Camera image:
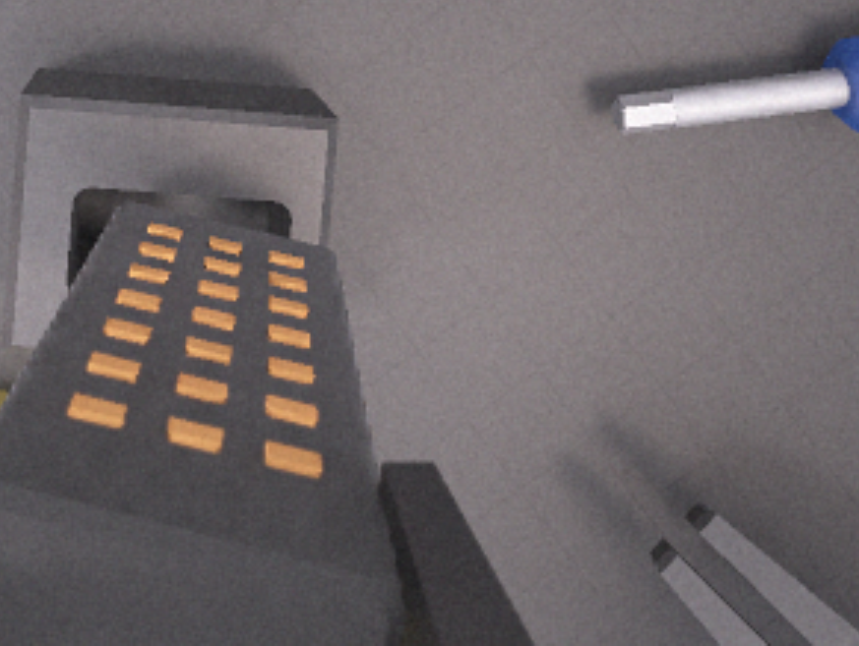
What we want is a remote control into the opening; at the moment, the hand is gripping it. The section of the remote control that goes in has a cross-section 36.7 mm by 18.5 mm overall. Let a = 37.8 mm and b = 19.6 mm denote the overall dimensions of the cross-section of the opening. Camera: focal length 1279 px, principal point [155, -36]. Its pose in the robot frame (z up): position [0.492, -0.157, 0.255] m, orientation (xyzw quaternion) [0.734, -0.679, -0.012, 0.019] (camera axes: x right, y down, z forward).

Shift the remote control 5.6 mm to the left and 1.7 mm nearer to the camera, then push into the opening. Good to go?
No. Tilt the remote control's tail end 6° to the right and 2° further from the camera, pivoting on its tip. Roll it 8° anticlockwise, as seen from its tail end. Then make that move, and guide it straight in.
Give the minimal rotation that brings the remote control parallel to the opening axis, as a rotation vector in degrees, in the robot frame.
[6, -1, 0]
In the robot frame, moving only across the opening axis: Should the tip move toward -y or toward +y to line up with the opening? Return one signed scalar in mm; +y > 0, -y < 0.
5.8
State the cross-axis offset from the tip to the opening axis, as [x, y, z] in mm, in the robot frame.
[0.4, 5.8, 0.0]
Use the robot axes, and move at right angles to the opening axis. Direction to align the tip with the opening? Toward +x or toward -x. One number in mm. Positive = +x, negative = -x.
0.4
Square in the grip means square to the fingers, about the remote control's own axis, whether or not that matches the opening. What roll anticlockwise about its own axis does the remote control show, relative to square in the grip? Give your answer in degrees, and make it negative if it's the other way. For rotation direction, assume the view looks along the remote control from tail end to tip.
-13
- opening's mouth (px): [179, 250]
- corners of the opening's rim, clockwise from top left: [73, 186], [293, 202], [284, 315], [64, 298]
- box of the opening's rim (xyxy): [64, 186, 293, 315]
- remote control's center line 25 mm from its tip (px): [209, 324]
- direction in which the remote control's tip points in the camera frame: [0.09, -0.02, 1.00]
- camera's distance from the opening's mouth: 22.5 cm
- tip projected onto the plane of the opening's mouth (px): [212, 255]
